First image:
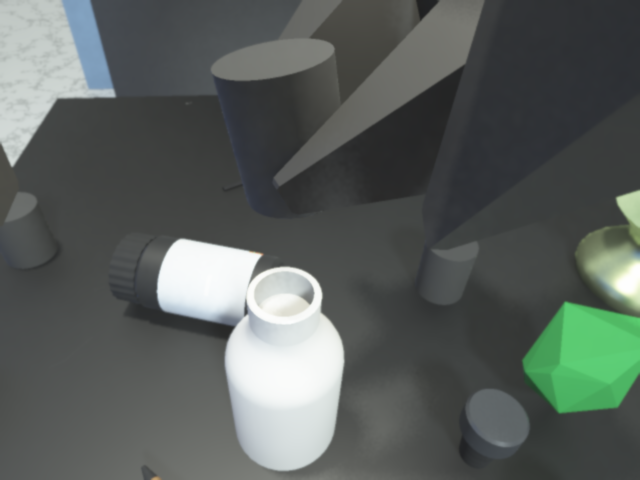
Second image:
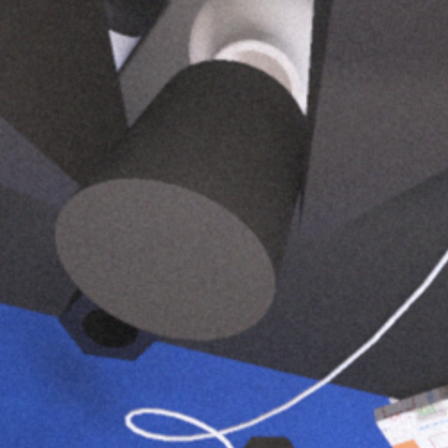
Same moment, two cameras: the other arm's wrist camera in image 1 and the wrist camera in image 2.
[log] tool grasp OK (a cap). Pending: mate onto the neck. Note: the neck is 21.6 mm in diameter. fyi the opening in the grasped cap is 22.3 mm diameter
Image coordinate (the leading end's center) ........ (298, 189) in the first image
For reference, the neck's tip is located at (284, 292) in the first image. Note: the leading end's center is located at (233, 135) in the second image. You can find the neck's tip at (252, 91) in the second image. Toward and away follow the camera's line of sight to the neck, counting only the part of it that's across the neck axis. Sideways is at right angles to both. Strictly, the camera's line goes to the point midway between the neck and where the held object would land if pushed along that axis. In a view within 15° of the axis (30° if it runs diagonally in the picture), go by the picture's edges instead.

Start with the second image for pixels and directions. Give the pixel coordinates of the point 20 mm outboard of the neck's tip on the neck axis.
(243, 123)
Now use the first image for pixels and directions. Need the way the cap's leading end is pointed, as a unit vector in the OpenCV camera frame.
[0.13, 0.78, 0.61]
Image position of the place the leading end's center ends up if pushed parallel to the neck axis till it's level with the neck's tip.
(296, 288)
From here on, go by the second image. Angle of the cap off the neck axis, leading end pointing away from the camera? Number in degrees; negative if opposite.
-10
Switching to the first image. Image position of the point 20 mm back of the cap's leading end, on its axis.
(282, 109)
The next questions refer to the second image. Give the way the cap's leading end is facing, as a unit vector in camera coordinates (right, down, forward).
[0.11, -0.64, 0.76]
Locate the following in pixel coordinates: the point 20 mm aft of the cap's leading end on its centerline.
(195, 211)
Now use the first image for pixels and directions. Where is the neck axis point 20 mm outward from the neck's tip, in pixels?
(283, 241)
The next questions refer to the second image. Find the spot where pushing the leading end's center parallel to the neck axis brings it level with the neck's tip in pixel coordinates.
(252, 73)
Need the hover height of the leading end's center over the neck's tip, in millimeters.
35.4
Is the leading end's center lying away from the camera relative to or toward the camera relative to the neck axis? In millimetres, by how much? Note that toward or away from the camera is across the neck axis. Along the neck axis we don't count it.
3.8 mm toward
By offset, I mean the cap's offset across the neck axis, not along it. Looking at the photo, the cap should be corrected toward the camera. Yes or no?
No
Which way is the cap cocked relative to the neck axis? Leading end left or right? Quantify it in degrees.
5 degrees right
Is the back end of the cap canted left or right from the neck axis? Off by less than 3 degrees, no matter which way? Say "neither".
Left
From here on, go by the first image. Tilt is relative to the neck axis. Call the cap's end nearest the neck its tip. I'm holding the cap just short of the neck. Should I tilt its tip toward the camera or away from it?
Away from the camera.
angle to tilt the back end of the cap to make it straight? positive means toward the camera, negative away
+4°
